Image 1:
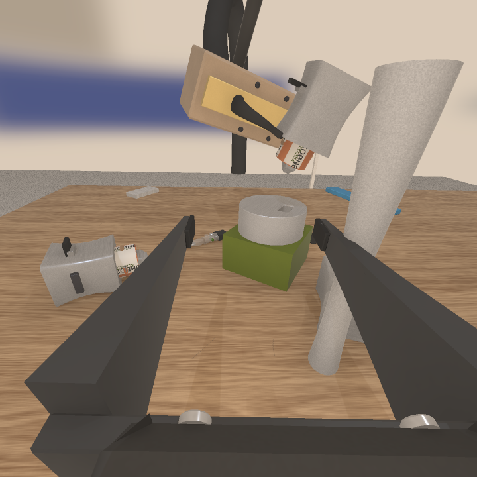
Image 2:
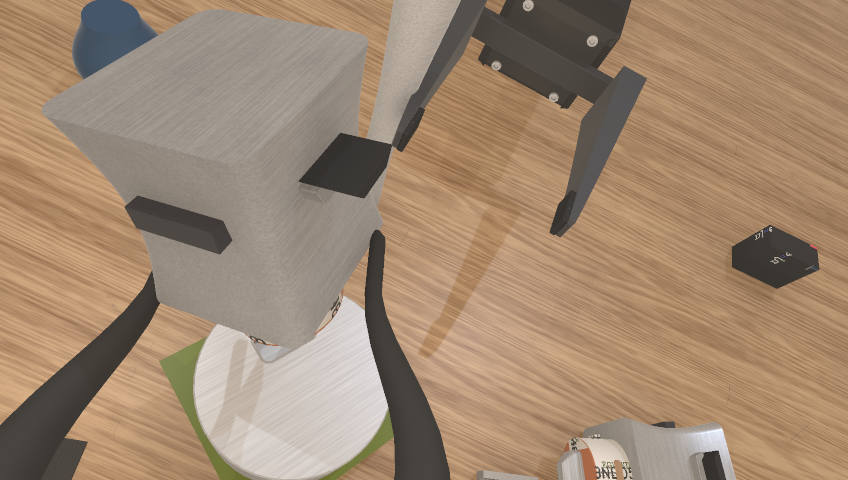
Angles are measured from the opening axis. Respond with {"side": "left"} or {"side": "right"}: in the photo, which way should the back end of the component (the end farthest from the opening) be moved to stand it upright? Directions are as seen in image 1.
{"side": "left"}
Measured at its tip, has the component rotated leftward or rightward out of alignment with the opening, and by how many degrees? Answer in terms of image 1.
Leftward, 22°
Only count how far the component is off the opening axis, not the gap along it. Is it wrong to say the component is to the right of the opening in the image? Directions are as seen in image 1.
Yes
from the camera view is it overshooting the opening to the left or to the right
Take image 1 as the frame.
to the left
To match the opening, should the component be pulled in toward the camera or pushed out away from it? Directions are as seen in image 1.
Pulled in
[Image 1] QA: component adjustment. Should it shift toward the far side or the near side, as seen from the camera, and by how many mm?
Near side, 2.0 mm
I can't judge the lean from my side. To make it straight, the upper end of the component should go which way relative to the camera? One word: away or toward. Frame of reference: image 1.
away
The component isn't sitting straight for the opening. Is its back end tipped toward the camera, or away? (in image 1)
Toward
